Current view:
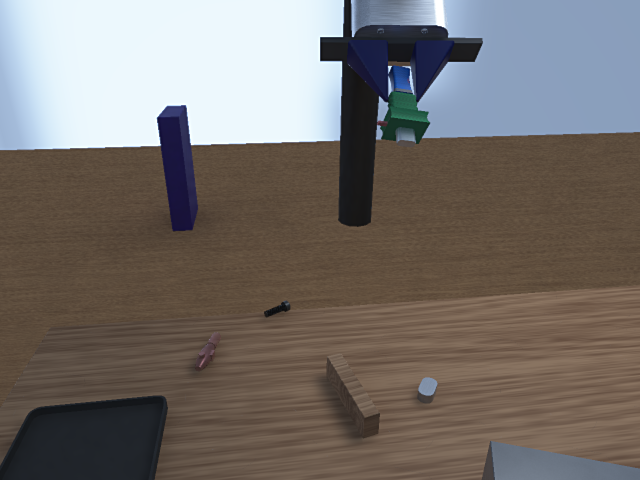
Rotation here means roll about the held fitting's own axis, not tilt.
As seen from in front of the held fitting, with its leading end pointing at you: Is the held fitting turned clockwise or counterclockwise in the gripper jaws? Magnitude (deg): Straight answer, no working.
Clockwise, 10 degrees
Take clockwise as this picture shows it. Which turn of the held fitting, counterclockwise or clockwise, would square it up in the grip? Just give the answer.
Counterclockwise
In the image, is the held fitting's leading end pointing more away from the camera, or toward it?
Toward
